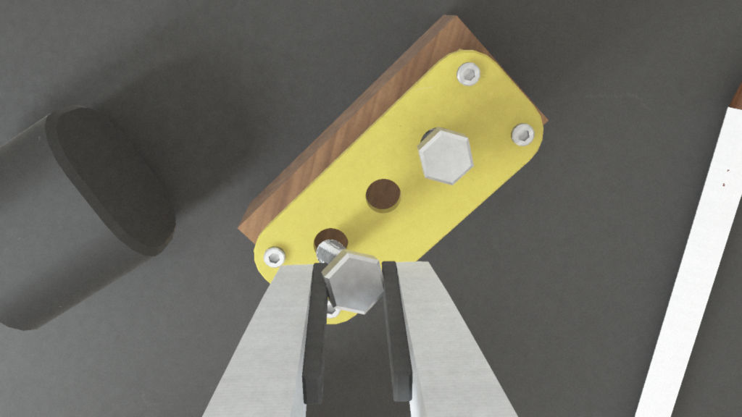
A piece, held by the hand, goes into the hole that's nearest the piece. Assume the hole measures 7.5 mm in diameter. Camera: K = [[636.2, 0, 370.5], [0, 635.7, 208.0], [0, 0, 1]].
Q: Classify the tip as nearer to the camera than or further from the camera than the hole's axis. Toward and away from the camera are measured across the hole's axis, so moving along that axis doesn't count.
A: Further
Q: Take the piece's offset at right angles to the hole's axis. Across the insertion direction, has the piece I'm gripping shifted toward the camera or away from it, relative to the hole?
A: It has shifted away from the camera.
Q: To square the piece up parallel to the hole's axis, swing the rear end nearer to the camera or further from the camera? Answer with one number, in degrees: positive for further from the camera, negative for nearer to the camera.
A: +11.9
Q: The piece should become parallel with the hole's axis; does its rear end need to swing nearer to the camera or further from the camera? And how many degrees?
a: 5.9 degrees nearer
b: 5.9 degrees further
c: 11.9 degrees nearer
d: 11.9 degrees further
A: d
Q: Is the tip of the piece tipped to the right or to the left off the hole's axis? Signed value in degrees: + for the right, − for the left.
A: -9.0
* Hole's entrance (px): (331, 244)
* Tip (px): (330, 252)
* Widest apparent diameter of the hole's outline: 35 px
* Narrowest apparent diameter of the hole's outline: 33 px
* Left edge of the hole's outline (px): (313, 243)
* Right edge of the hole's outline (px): (348, 246)
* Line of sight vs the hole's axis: 20.6 degrees
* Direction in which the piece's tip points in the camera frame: [-0.21, -0.10, 0.97]
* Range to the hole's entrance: 13.5 cm
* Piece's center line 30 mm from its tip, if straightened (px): (324, 319)
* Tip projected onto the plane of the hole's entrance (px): (330, 248)
